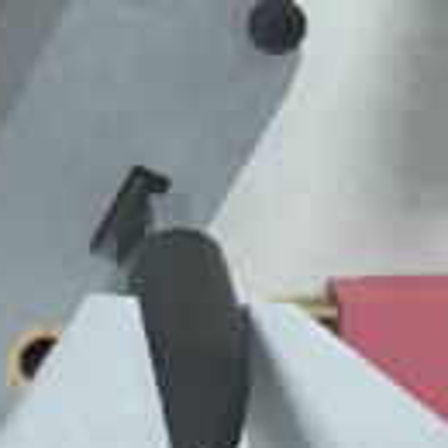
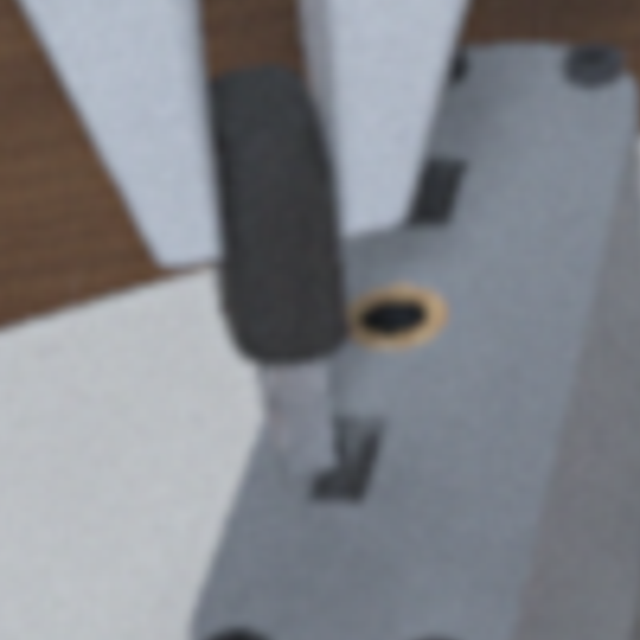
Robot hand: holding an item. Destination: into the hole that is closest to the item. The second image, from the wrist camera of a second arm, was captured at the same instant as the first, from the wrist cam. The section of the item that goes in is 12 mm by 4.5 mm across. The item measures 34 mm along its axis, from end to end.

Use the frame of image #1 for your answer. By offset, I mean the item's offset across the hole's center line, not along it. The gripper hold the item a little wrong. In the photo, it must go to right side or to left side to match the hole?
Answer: Left side
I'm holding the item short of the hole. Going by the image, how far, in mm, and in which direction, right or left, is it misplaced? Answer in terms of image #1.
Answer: 3 mm, right
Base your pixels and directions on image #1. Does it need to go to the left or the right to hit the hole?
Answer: left
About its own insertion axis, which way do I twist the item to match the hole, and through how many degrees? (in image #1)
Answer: Clockwise, through 24.6 degrees.
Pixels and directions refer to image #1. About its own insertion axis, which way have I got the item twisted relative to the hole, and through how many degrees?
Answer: Counterclockwise, through 24.6 degrees.
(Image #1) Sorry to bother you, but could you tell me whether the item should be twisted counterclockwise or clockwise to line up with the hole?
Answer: Clockwise
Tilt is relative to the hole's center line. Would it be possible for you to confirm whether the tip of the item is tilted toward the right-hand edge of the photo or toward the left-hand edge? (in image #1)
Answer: It is tilted toward the right-hand edge.
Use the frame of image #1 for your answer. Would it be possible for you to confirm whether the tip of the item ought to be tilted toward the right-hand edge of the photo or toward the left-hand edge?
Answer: It ought to be tilted toward the left-hand edge.
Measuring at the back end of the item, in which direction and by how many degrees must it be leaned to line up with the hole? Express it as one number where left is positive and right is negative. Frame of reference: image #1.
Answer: -3.7°
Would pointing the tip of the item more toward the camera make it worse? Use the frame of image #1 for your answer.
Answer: Yes
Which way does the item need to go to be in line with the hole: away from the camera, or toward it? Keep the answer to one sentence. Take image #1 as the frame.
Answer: It needs to go toward the camera.
